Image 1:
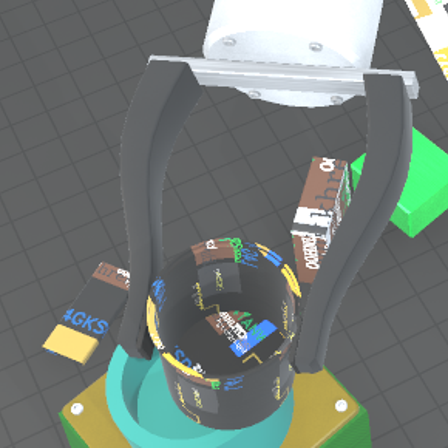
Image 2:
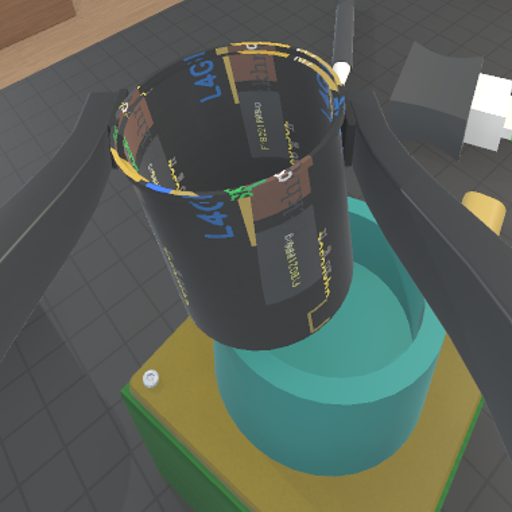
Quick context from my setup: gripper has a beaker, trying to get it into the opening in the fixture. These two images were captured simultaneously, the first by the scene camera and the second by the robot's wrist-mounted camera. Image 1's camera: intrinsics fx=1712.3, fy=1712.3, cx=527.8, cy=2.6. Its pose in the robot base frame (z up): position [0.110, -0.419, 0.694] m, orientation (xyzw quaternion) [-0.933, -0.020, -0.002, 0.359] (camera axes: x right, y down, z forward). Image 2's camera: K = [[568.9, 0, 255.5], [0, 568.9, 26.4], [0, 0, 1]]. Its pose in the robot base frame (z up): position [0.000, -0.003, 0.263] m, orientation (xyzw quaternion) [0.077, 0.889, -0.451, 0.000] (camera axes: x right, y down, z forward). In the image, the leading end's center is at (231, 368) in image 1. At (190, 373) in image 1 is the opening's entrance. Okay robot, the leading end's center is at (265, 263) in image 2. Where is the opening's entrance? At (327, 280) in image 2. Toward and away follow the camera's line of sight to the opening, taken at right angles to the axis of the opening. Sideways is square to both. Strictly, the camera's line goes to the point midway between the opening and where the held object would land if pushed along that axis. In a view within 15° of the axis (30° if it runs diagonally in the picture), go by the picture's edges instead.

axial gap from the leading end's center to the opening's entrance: 7.4 mm
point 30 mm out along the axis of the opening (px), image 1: (170, 338)
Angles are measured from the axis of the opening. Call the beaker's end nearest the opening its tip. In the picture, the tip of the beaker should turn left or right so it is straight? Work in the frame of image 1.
right
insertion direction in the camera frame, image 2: [-0.02, 0.86, 0.50]
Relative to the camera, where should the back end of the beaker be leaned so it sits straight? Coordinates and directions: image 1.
Away from the camera
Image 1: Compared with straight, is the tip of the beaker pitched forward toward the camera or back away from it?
The tip is pitched back away from the camera.
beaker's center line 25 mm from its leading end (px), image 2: (249, 200)
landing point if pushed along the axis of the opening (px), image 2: (264, 281)
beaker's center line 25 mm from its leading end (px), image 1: (228, 342)
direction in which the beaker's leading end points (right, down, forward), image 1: [-0.10, 0.57, 0.82]
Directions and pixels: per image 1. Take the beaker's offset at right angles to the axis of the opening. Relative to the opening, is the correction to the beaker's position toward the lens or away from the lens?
Away from the lens
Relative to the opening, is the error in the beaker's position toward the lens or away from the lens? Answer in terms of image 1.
Toward the lens
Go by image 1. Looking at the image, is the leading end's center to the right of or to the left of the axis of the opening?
right
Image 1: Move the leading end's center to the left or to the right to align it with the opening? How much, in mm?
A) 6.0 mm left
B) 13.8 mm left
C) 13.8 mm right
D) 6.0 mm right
B
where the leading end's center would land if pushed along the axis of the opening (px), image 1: (235, 377)
